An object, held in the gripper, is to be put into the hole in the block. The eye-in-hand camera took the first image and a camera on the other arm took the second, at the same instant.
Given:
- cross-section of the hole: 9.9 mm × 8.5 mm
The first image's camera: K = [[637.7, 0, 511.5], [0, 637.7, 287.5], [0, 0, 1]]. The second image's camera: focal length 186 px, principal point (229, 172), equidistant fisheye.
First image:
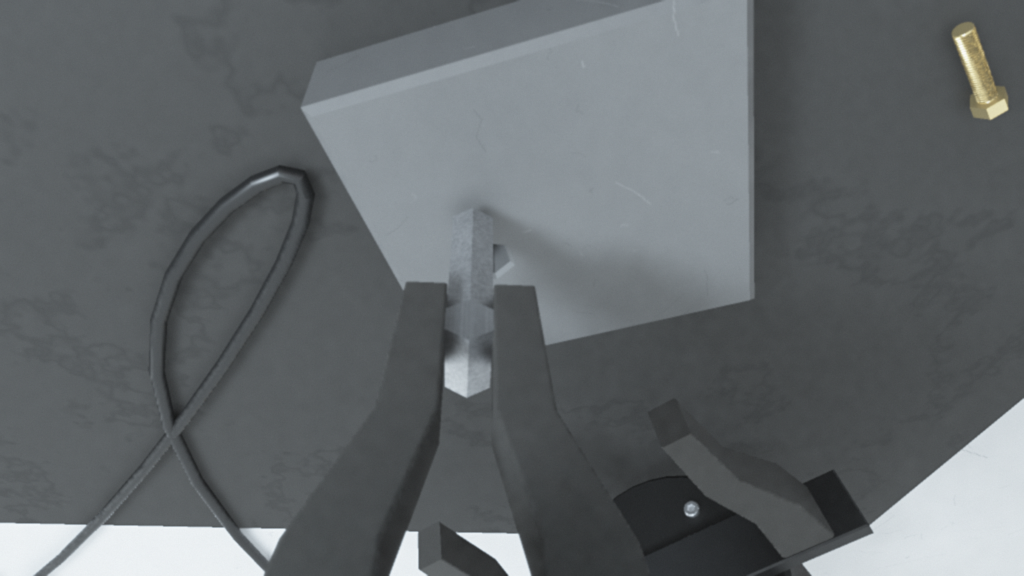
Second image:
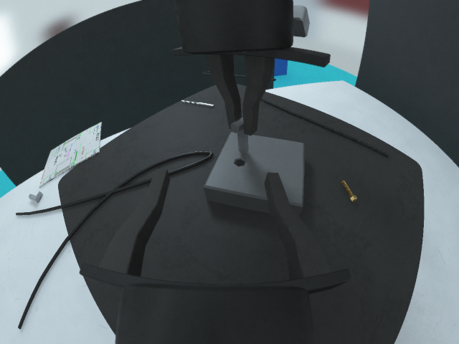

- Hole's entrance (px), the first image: (489, 260)
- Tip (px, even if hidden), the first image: (472, 224)
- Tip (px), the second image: (243, 151)
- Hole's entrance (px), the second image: (239, 162)
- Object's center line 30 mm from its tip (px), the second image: (242, 123)
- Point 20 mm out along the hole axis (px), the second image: (239, 144)
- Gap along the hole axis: 2 mm
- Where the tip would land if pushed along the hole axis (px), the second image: (243, 152)
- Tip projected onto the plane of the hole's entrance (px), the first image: (472, 217)
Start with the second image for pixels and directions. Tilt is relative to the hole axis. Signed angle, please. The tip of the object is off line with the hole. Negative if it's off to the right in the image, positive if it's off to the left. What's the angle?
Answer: -2°
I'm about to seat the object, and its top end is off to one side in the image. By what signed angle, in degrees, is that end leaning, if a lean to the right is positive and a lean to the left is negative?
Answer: -2°
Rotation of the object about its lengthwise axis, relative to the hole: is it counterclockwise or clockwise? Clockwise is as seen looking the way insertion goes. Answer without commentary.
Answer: Clockwise
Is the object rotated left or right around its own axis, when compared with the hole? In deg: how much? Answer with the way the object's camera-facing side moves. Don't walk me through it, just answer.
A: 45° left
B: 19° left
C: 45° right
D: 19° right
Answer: B
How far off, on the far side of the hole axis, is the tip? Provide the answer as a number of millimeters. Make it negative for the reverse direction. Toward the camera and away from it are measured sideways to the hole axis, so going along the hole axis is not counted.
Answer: +12
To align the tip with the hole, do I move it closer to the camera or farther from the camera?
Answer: Closer
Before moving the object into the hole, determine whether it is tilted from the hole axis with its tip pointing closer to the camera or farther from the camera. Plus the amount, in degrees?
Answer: Closer, 1°
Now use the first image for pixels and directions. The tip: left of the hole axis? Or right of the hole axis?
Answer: Left
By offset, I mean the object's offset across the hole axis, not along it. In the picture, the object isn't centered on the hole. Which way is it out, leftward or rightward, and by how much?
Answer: Leftward, 3 mm
